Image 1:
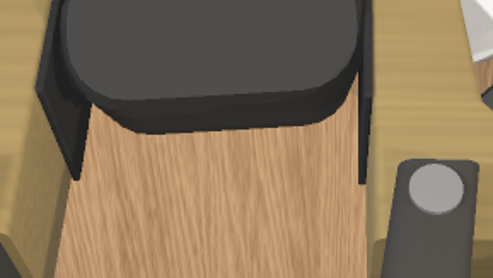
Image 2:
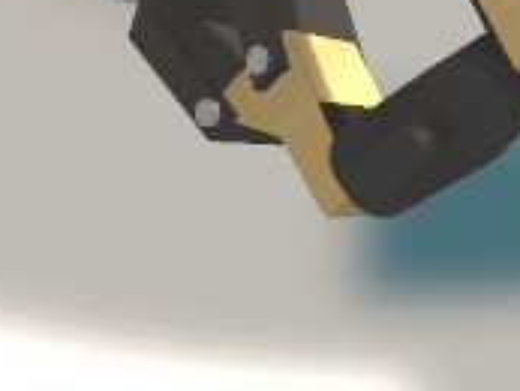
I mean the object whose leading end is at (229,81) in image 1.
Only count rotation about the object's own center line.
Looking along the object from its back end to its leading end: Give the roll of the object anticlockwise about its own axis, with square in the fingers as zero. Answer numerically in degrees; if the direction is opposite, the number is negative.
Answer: 5
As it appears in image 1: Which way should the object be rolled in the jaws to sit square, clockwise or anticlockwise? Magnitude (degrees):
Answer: Clockwise, 5°
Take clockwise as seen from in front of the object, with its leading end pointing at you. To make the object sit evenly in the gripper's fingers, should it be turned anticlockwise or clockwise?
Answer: Anticlockwise
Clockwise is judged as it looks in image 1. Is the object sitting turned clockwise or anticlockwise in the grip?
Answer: Anticlockwise
